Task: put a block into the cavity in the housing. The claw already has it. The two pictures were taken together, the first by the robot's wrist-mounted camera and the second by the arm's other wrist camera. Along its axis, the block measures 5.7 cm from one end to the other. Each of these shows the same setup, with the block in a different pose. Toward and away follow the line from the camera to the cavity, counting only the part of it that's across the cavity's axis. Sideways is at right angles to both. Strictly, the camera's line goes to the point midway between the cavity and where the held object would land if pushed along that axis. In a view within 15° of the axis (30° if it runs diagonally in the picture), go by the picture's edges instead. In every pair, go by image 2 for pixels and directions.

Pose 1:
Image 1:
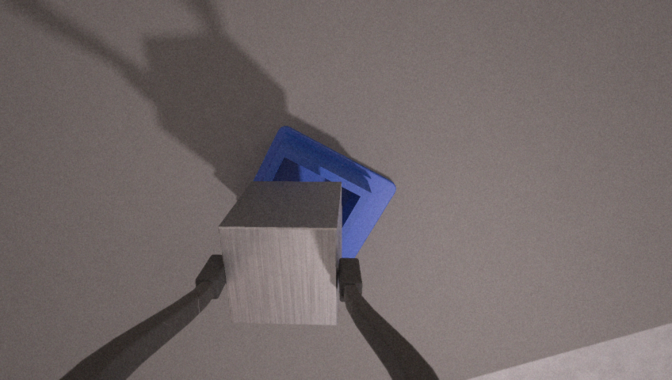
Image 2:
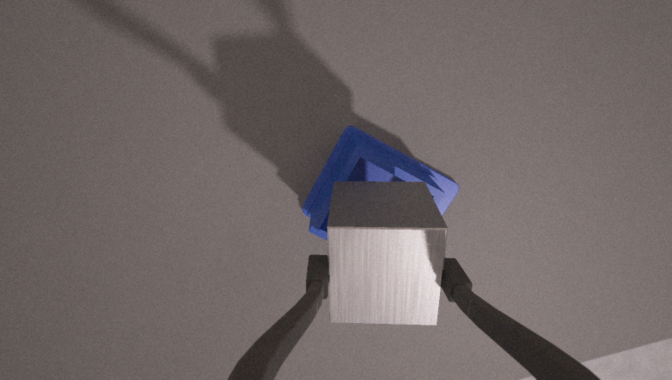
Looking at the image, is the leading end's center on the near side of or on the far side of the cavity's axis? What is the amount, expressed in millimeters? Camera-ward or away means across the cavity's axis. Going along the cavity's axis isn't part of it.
Near side, 2.6 mm
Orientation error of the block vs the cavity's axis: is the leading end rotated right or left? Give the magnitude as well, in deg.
Right, 4.5 degrees
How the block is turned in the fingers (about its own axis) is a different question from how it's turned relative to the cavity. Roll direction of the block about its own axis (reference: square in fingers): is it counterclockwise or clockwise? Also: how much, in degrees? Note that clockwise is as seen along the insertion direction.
Counterclockwise, 2.6 degrees
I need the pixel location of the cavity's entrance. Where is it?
[375, 212]
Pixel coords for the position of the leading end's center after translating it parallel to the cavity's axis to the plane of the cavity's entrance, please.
[373, 209]
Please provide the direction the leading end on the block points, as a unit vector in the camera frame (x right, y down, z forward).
[0.06, -0.37, 0.93]

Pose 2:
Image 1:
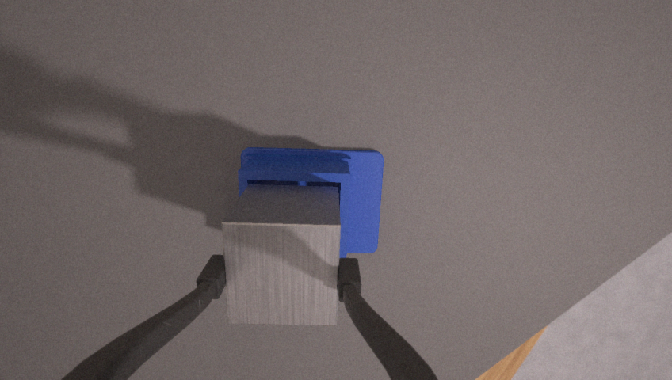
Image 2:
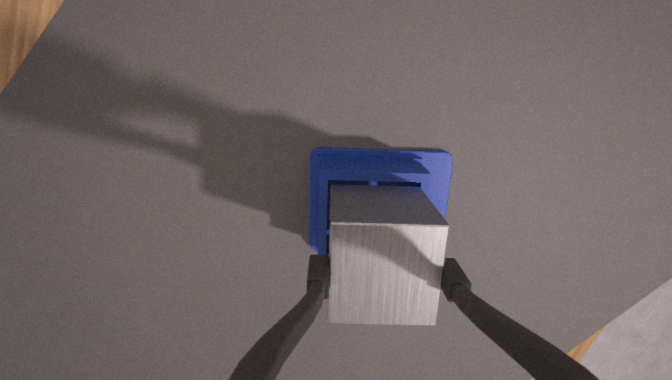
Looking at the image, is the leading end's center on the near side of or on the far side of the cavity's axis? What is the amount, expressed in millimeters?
0.0 mm
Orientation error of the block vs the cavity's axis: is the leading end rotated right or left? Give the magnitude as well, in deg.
0.0 degrees
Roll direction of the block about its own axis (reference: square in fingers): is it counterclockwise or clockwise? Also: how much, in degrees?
0.0 degrees
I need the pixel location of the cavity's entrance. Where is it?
[371, 224]
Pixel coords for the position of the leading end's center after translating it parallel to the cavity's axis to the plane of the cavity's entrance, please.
[371, 224]
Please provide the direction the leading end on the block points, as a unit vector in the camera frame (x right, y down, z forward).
[0.00, -0.30, 0.95]

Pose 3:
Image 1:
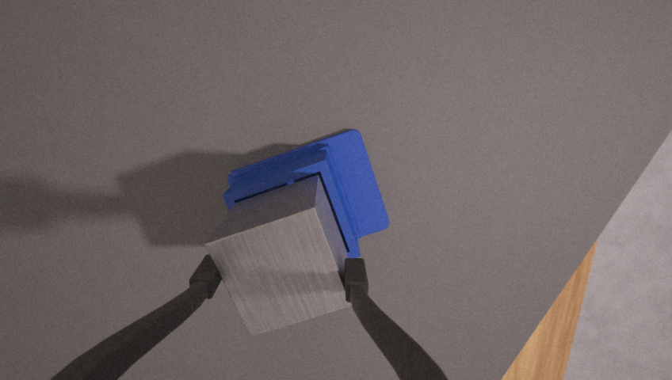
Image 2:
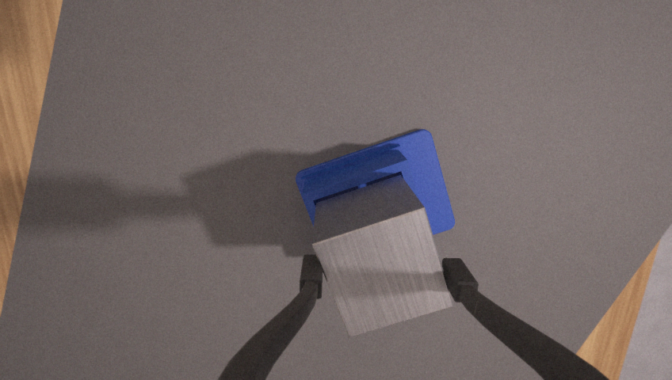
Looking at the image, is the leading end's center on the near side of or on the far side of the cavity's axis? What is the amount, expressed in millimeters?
Near side, 0.8 mm
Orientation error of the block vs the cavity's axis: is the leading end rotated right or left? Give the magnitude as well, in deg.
Left, 0.2 degrees
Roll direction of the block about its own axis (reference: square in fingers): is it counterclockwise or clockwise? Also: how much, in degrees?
Counterclockwise, 20.9 degrees
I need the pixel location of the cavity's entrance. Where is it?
[370, 226]
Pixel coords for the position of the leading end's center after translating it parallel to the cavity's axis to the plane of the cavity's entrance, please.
[370, 225]
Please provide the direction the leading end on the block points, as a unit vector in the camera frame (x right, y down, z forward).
[-0.01, -0.29, 0.96]

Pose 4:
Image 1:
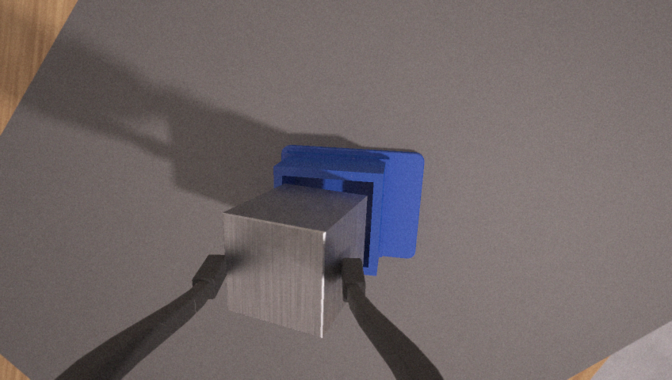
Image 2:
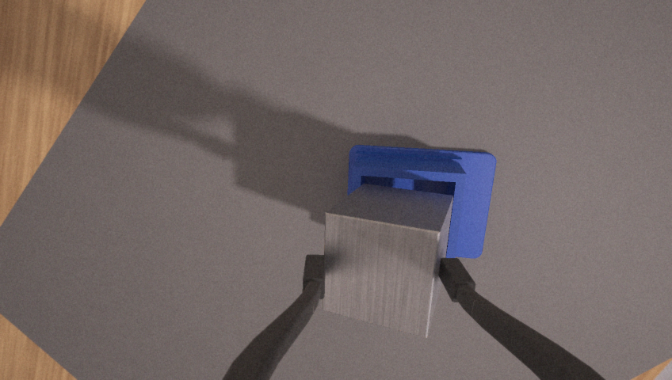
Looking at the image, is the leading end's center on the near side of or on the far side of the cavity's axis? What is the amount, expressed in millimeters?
Far side, 2.5 mm
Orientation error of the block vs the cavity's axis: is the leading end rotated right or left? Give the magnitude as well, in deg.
Right, 12.2 degrees
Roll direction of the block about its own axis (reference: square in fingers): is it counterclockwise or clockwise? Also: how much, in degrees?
Clockwise, 0.2 degrees
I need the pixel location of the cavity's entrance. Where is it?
[403, 222]
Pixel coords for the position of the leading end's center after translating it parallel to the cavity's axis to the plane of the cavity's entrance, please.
[403, 226]
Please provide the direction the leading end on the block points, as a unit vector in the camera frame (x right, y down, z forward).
[0.38, -0.25, 0.89]

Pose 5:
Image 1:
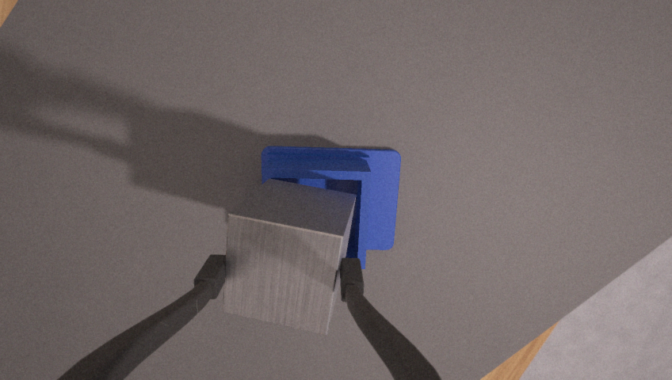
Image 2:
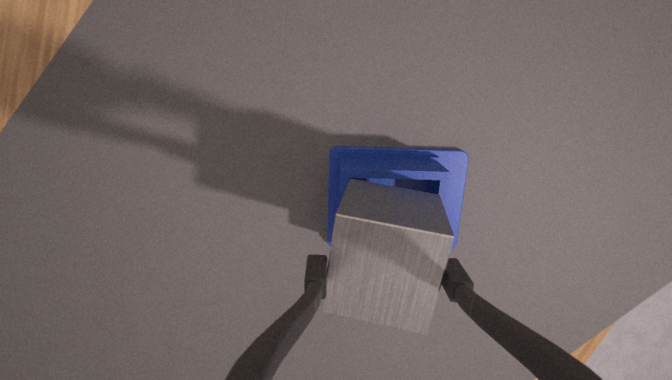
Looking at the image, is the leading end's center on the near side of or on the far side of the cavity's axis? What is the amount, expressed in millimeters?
Near side, 2.1 mm
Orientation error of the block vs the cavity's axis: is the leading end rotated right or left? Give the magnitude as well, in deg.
Right, 8.5 degrees
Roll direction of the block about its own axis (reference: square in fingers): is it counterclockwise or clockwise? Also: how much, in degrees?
Clockwise, 6.5 degrees
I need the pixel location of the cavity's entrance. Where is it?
[391, 221]
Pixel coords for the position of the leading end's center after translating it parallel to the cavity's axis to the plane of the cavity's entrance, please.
[383, 220]
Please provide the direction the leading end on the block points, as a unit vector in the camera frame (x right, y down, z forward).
[0.15, -0.30, 0.94]
